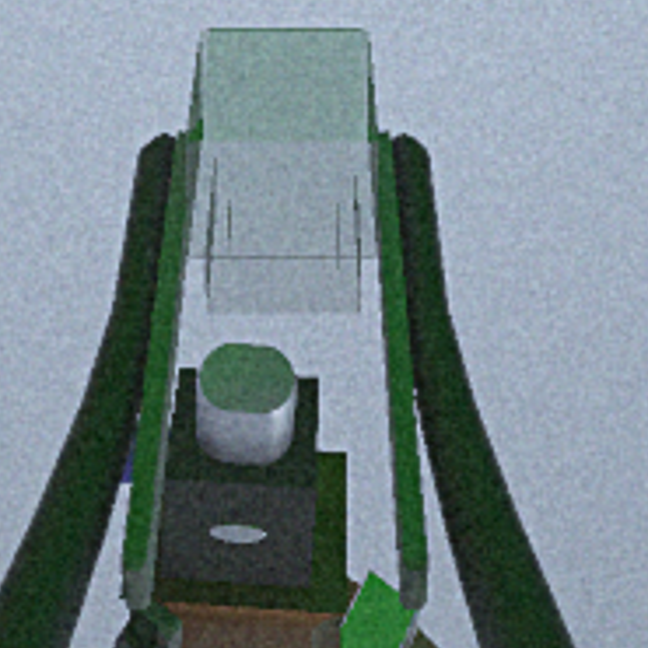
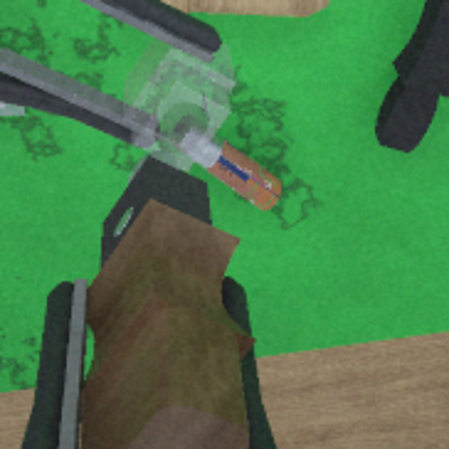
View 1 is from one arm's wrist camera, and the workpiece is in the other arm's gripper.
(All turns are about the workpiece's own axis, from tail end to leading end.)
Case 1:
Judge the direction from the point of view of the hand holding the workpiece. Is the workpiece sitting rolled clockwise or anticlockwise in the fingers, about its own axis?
clockwise

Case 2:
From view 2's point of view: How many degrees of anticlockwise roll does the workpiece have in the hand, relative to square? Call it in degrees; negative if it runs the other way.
-31.0

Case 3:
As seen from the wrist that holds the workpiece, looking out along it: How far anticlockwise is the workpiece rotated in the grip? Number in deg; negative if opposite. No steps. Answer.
-31.0

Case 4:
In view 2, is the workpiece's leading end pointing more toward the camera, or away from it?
away

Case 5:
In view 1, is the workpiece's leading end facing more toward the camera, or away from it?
toward

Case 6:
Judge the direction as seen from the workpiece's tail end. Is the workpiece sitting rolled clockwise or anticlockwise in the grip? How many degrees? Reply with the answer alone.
clockwise, 31.0 degrees
